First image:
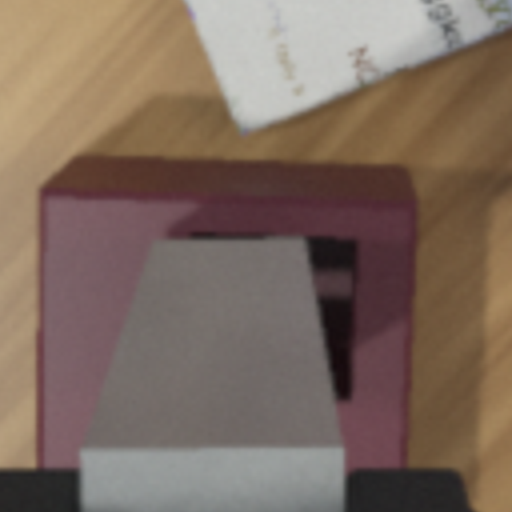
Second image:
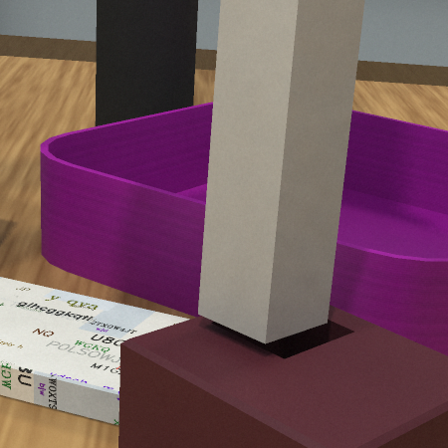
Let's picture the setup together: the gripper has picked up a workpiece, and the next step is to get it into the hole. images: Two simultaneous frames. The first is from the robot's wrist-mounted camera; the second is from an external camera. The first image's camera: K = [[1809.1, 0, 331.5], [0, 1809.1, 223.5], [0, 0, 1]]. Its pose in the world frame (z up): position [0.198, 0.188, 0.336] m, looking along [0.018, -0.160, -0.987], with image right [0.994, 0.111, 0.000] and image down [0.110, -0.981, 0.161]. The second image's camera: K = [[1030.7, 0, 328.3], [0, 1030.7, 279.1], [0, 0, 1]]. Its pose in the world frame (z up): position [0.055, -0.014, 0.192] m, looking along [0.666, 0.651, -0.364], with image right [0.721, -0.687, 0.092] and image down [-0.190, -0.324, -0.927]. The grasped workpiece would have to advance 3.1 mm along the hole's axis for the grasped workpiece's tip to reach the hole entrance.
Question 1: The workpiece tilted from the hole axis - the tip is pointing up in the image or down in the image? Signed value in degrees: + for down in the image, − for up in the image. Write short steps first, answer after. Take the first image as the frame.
Tip at (229, 313)
50 mm back along its center line: (224, 406)
If it were straight, that would be at (203, 413)
The difference has a component of 6.8 px up in the image
At about 9.29 px/mm, that's 6.8 / 9.29 = 0.7 mm
Its rear end leans asin(0.7 / 50) = 1° that way, so its tip points down in the image
Answer: +1
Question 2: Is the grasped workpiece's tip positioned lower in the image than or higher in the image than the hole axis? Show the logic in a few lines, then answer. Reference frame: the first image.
Tip at (229, 313), hole at (271, 317)
Gap along the axis ≈ 3.1 mm
Pushed straight in, it lands at (231, 308)
Its miss has a component of 9.5 px up in the image
Scale that way ≈ 7.33 px/mm
Offset = 9.5 / 7.33 = 1.3 mm
Answer: higher
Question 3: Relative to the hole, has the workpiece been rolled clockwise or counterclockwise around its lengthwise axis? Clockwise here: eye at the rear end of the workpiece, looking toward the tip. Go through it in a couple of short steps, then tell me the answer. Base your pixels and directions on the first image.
Across its tip, its midline runs from (154, 313) to (304, 312)
Matched to the hole, that would run from (154, 311) to (304, 314)
So it's rolled about 2° counterclockwise
Answer: counterclockwise
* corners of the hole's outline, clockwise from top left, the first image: (189, 232), (358, 237), (352, 402), (185, 396)
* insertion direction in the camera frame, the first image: [0.00, -0.16, 0.99]
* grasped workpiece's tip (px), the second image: (263, 318)
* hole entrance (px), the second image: (283, 327)
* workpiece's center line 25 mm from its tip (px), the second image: (273, 206)
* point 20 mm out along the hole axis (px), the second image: (290, 241)
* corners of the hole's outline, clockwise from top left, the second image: (210, 322), (282, 299), (355, 331), (284, 359)
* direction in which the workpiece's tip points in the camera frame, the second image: [-0.11, 0.94, 0.32]
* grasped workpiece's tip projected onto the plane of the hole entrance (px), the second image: (262, 331)
